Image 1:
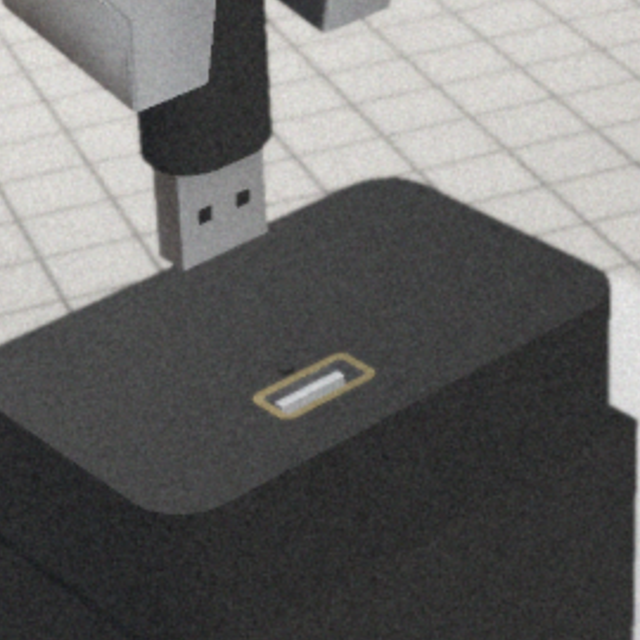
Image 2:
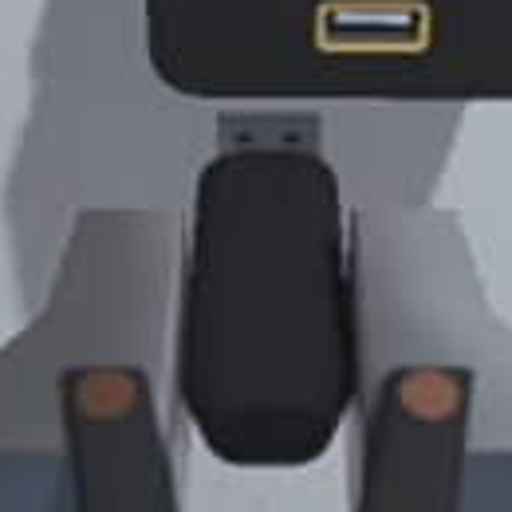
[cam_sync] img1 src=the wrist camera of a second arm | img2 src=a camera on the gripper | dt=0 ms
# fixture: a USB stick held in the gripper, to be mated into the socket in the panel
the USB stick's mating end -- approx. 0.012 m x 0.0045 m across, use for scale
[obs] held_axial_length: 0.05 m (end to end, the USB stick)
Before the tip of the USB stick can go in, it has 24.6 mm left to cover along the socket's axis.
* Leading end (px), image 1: x=213, y=245
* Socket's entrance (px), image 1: x=314, y=385
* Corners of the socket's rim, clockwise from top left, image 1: x=260, y=398, x=340, y=358, x=367, y=373, x=287, y=414
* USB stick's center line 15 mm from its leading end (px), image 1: x=205, y=122
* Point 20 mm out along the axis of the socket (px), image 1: x=306, y=236
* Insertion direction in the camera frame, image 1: [0.04, 0.89, 0.44]
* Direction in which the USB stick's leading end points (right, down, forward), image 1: [0.04, 0.89, 0.44]
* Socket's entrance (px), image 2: x=372, y=26
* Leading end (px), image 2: x=267, y=128
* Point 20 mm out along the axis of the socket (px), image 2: x=383, y=105
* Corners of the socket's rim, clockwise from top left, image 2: x=326, y=9, x=421, y=10, x=418, y=43, x=324, y=42
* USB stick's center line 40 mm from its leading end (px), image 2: x=267, y=360
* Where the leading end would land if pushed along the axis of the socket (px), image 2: x=267, y=29
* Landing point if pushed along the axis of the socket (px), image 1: x=227, y=434
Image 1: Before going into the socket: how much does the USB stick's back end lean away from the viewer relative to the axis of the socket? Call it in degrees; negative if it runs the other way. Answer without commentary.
0
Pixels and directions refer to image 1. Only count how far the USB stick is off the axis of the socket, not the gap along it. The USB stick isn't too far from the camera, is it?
No, it isn't.
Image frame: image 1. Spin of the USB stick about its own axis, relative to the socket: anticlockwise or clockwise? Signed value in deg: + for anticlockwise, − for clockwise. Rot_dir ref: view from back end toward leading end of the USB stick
1
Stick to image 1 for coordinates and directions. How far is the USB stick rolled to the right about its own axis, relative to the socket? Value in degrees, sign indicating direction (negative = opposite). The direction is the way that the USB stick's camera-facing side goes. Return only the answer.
1
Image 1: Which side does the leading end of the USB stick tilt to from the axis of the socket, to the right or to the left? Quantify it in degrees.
0°
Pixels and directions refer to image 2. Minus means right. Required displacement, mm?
-13.6 mm
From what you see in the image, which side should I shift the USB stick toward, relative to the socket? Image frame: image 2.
The right
